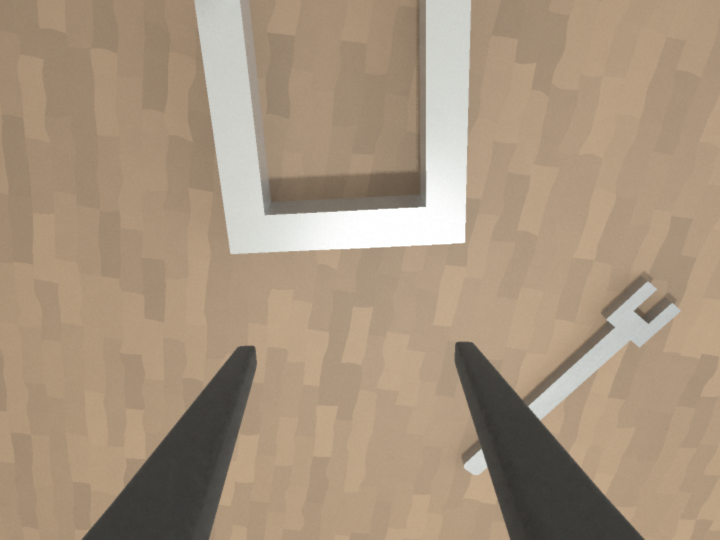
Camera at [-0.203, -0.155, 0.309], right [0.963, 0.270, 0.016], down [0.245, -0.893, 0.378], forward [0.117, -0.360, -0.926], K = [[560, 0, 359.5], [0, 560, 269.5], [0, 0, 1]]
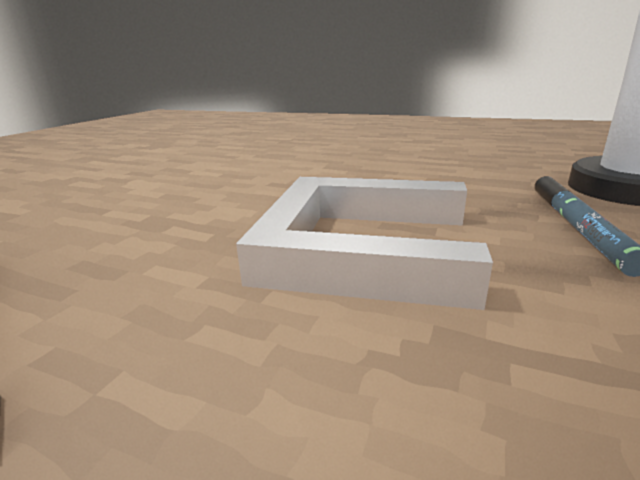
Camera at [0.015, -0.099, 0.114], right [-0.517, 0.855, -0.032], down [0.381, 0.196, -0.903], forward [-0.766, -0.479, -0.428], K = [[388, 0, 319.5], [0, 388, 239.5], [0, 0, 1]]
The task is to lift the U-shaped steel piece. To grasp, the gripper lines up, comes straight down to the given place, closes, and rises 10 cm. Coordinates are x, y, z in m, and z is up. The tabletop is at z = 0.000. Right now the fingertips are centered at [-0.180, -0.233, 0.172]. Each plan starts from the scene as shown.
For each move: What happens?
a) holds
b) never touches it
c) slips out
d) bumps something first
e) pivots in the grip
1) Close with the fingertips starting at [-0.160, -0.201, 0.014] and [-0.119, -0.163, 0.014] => c
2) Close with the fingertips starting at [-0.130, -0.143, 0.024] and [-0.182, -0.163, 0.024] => c
